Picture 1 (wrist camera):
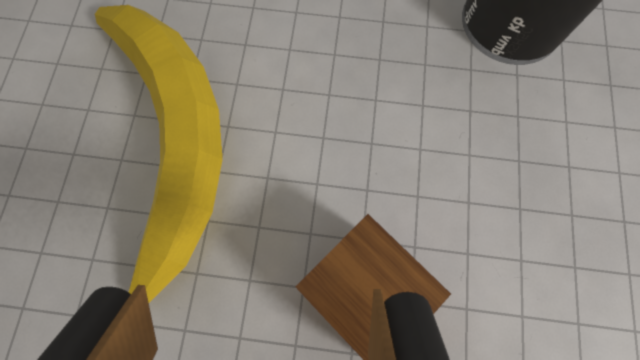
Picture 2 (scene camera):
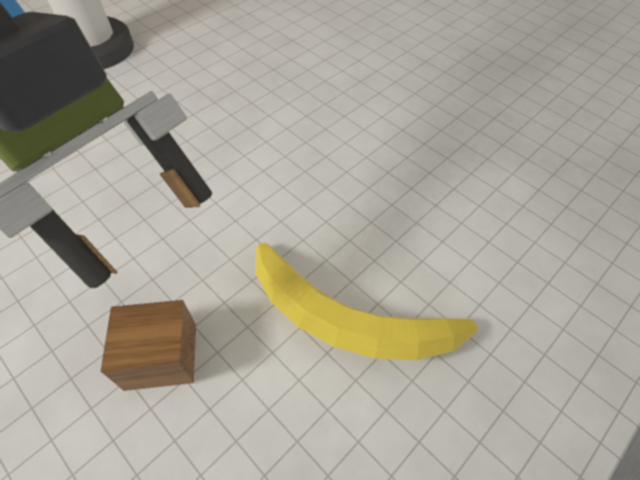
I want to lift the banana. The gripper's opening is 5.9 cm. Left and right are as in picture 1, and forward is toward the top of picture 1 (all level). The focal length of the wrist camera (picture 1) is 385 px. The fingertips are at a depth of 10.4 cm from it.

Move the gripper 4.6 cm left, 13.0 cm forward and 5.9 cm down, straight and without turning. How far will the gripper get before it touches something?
All the way

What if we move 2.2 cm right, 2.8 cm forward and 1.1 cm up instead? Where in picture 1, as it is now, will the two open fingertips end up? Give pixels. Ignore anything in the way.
(230, 207) and (454, 210)

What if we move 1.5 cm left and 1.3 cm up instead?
(67, 320) and (314, 325)

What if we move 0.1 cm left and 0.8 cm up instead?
(135, 319) and (370, 323)

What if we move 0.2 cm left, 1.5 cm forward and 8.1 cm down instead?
(221, 275) and (344, 277)

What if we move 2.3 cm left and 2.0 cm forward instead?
(82, 244) and (288, 247)
